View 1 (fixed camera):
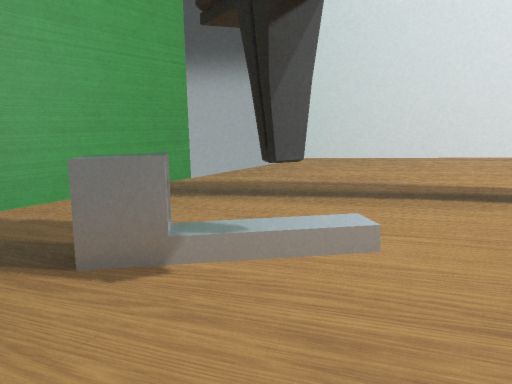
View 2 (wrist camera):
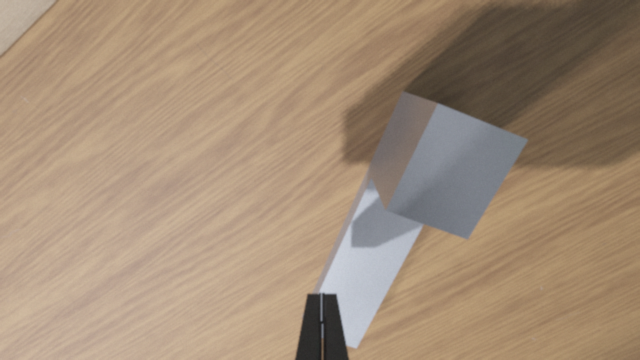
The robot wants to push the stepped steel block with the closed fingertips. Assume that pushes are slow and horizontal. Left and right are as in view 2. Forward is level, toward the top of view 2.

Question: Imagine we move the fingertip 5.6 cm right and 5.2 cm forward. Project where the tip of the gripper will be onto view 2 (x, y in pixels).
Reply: [481, 185]

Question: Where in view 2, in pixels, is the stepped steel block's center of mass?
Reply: [400, 205]

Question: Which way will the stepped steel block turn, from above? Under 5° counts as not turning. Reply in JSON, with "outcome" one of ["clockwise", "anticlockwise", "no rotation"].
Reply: {"outcome": "no rotation"}
